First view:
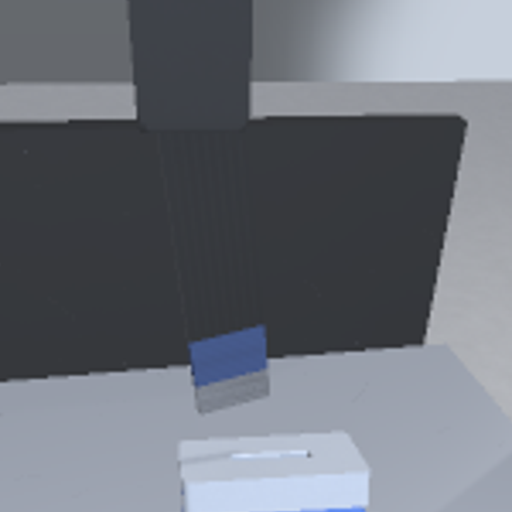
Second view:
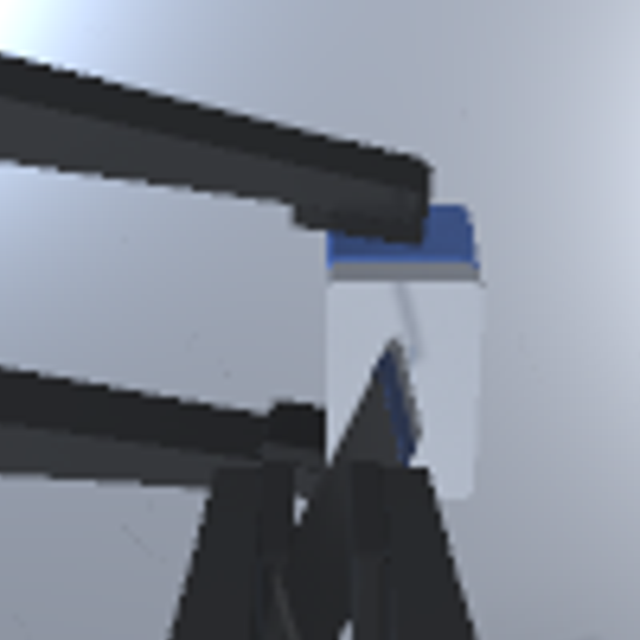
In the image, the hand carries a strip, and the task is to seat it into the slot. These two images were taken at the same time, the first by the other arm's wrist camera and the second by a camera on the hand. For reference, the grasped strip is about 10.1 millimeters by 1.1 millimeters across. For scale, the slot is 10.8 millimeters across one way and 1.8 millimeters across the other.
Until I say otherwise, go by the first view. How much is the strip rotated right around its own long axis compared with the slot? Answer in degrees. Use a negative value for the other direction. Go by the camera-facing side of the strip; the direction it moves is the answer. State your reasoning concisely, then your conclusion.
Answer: Across its tip, its midline runs from (198, 413) to (268, 394)
Matched to the slot, that would run from (196, 408) to (271, 398)
So it's rolled about 15° right
=> 15
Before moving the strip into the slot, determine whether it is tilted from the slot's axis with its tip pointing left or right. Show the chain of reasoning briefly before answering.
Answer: Tip at (234, 403)
30 mm back along its center line: (206, 164)
If it were straight, that would be at (226, 155)
The difference has a component of 18.7 px left
At about 8.78 px/mm, that's 18.7 / 8.78 = 2.1 mm
Its tail end leans asin(2.1 / 30) = 4° that way, so its tip points right
=> Right
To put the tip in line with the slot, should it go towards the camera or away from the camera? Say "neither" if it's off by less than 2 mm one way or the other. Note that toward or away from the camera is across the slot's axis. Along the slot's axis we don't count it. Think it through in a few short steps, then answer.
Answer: The first view: tip at (234, 403), slot at (270, 455)
The second view: tip at (405, 385), slot at (401, 394)
Let g be the gap along the axis, d the offset away from the first view's camera, and s the offset to the right in the first view
s ≈ -4.7 mm
In the first view it looks 7.0 mm out along the axis: 0.93 g + 0.36 d + 0.01 s = 7.0
In the second view it looks 0.4 mm across the axis (right is positive): 0.99 d - 0.17 s = 0.4
Solving: g = 7.7 mm, d = -0.4 mm
=> neither
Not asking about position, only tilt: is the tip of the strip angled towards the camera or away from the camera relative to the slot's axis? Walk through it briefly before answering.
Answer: If it were straight, the strip would be seen about 72° from end-on
It's seen about 62° from end-on
Its tail end leans 72 - 62 = 10° towards the camera, so its tip points away from the camera
=> Away
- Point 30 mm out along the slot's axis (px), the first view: (267, 224)
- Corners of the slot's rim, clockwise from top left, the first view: (230, 455), (307, 451), (310, 455), (231, 460)
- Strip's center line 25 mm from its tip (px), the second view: (359, 490)
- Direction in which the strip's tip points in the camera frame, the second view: [0.20, -0.42, 0.88]
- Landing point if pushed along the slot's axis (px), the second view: (403, 352)
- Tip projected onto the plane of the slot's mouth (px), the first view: (235, 457)
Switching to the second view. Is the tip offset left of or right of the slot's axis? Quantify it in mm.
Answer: 0.5 mm right
